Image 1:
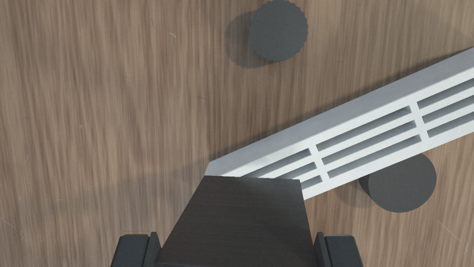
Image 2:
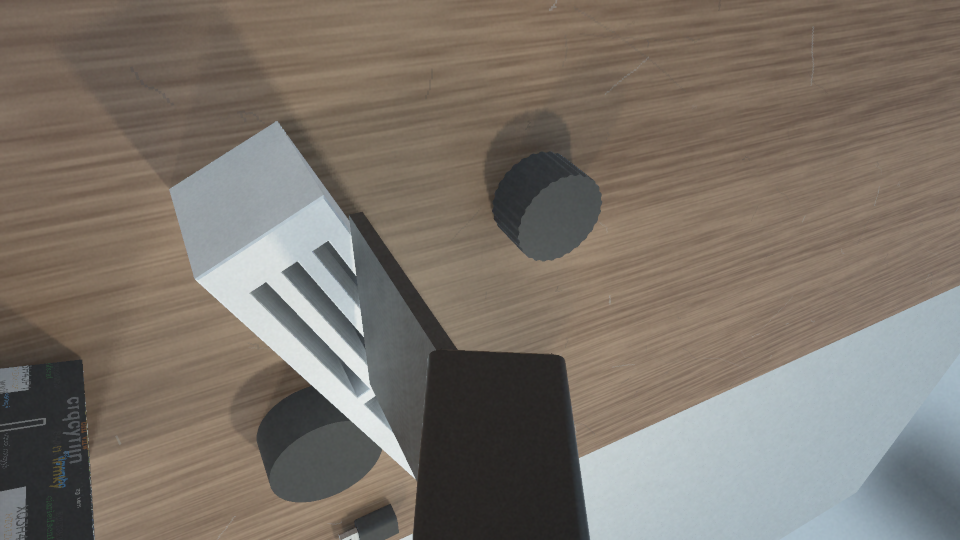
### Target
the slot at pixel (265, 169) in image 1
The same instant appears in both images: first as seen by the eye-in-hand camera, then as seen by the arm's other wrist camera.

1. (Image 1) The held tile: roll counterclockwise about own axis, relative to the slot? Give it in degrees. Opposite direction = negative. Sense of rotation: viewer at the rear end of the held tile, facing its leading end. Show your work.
Across its leading end, its midline runs from [204, 177] to [299, 182]
Matched to the slot, that would run from [209, 196] to [295, 162]
So it's rolled about 25° clockwise
So: -25
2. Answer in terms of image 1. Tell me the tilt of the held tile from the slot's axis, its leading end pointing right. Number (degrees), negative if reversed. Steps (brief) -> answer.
Leading end at [251, 179]
50 mm back along its center line: [242, 225]
If it were straight, that would be at [252, 221]
The difference has a component of 10.4 px left
At about 2.38 px/mm, that's 10.4 / 2.38 = 4.4 mm
Its rear end leans asin(4.4 / 50) = 5° that way, so its leading end points right
So: 5
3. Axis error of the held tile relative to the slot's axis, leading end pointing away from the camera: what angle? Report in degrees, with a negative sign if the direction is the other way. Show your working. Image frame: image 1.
Leading end at [251, 179]
50 mm back along its center line: [242, 225]
If it were straight, that would be at [252, 221]
The difference has a component of 3.1 px farther from the camera
At about 2.19 px/mm, that's 3.1 / 2.19 = 1.4 mm
Its rear end leans asin(1.4 / 50) = 2° that way, so its leading end points closer to the camera
So: -2
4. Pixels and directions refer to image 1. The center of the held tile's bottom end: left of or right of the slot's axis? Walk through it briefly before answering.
Leading end at [251, 179], slot at [265, 169]
Gap along the axis ≈ 7.3 mm
Pushed straight in, it lands at [251, 175]
Its miss has a component of 15.5 px left
Scale that way ≈ 1.67 px/mm
Offset = 15.5 / 1.67 = 9.3 mm
So: Left
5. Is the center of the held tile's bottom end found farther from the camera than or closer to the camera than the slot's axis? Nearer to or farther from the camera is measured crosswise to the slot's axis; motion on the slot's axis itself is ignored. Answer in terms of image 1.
Farther
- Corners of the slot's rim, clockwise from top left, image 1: [221, 184], [308, 147], [311, 154], [225, 191]
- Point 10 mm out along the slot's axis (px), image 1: [267, 175]
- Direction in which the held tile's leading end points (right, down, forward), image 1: [0.12, -0.24, 0.96]
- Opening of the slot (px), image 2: [371, 309]
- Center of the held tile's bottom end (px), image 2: [366, 305]
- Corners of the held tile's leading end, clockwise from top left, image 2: [348, 214], [362, 211], [380, 379], [369, 383]
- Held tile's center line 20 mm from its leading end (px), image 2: [391, 351]
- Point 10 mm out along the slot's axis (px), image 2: [385, 332]
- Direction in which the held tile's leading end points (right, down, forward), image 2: [-0.44, -0.50, 0.74]
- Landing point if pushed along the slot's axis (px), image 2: [356, 288]
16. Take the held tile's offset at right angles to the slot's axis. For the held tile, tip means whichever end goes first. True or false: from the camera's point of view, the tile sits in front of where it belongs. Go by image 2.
True
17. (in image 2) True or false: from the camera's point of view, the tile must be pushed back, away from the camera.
True
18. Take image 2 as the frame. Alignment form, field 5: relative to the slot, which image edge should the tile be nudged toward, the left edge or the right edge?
Right edge
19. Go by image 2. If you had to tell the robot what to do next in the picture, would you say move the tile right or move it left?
I'd say move it right.
